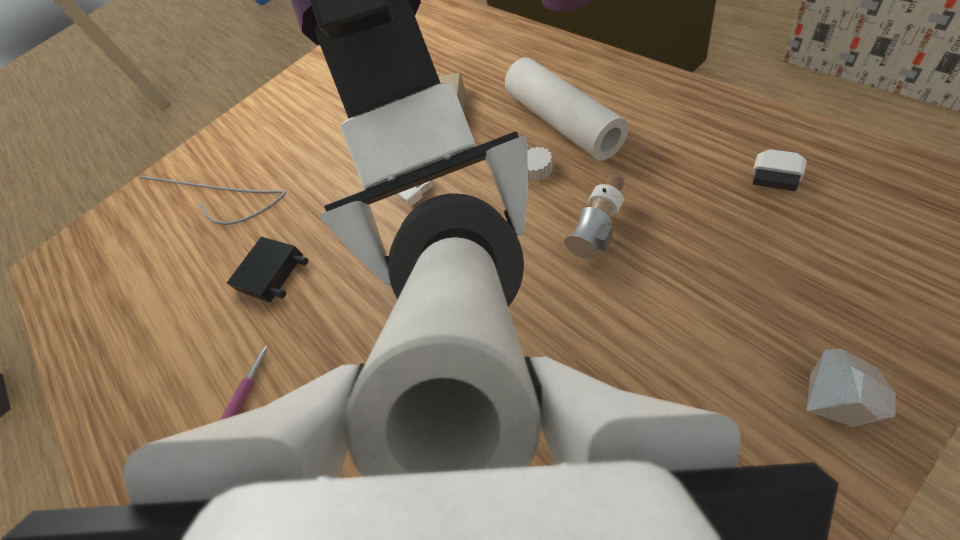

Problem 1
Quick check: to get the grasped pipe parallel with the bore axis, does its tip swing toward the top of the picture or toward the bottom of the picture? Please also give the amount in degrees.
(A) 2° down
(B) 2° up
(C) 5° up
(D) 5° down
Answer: B

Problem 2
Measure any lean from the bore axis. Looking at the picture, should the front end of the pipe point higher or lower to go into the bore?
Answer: higher

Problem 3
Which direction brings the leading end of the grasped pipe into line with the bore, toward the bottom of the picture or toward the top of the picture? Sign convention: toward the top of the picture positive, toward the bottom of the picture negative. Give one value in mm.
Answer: -1.3

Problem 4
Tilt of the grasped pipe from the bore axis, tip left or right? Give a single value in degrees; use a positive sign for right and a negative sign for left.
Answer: 3

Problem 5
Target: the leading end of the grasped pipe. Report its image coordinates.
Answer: [455, 278]

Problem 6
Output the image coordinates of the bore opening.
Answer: [457, 267]

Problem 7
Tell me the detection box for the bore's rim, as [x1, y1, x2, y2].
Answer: [417, 228, 497, 305]

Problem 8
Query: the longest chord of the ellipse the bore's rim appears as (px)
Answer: 80

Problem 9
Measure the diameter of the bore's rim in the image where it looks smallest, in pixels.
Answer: 77

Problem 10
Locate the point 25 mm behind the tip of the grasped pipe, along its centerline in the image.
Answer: [454, 292]

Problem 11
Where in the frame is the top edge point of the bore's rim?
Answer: [457, 228]

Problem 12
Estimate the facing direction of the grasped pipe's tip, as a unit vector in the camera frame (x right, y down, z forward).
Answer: [-0.04, -0.21, 0.98]

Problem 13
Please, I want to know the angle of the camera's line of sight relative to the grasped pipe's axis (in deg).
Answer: 13

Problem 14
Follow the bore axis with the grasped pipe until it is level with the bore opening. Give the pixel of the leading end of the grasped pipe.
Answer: [453, 265]
